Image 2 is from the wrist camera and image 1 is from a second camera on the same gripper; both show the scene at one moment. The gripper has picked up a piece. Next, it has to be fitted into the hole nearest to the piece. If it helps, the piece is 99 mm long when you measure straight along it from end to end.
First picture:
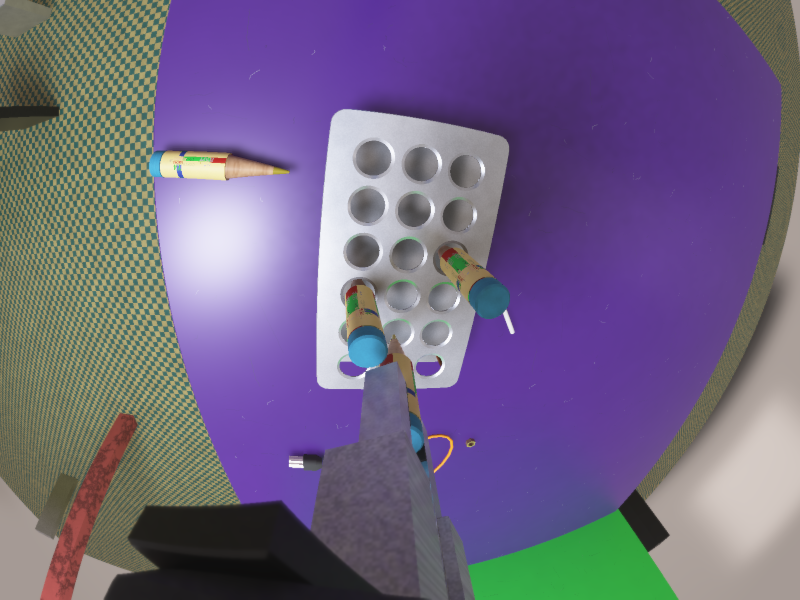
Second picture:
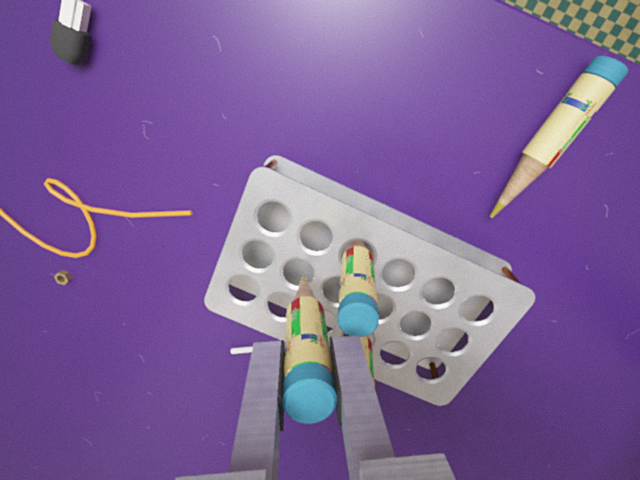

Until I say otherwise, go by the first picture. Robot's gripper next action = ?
Swing the piece's tail end 6 deg right and 9 deg away from the camera, pivoting on its leading end. Shift the piece 2.4 mm right and 4.6 mm away from the camera. Then guide it straight in.
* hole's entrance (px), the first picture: [397, 333]
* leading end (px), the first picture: [393, 335]
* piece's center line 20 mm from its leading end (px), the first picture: [394, 349]
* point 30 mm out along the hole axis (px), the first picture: [405, 359]
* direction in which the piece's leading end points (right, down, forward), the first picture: [-0.07, -0.29, 0.95]
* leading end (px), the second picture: [303, 277]
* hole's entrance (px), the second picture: [298, 273]
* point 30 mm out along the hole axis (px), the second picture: [289, 300]
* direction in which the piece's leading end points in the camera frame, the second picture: [-0.07, -0.29, 0.95]
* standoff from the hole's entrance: 8.2 mm
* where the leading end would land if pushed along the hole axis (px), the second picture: [305, 270]
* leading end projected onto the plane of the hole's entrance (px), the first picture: [392, 329]

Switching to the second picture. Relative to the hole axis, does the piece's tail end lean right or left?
right

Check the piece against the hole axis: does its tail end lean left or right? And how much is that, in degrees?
7 deg right
